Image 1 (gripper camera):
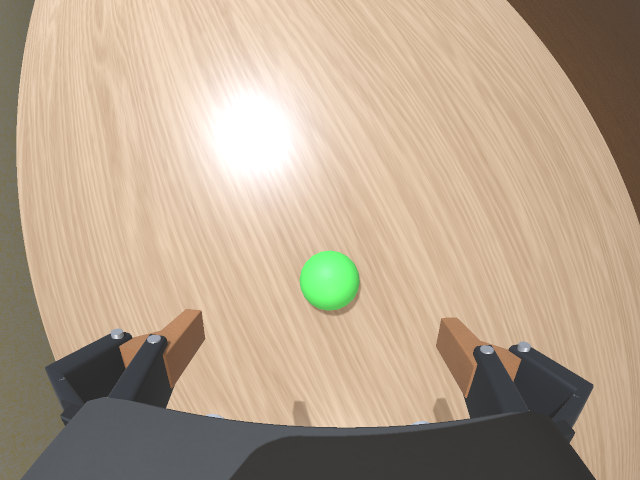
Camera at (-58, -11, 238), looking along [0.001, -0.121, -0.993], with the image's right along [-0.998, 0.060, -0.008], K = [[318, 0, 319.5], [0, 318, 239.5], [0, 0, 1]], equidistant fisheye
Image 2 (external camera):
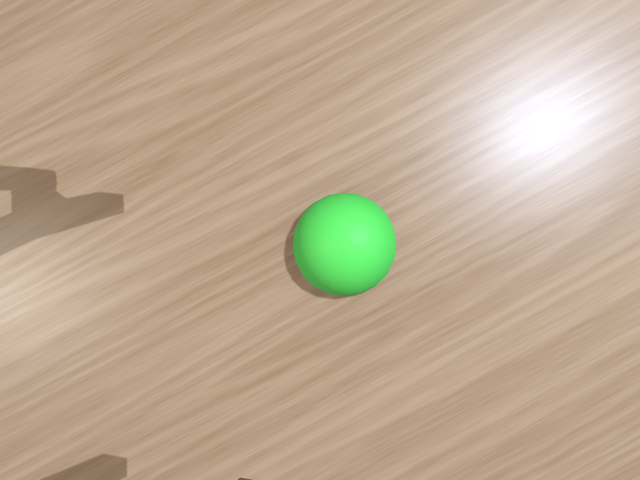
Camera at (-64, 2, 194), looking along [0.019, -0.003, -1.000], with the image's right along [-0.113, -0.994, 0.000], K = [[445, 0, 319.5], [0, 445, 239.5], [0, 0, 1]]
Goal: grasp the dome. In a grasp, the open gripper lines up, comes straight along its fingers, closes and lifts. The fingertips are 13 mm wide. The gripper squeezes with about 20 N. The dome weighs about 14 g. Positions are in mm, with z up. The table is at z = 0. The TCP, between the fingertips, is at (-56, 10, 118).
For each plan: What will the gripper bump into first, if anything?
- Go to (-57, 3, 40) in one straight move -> Nothing
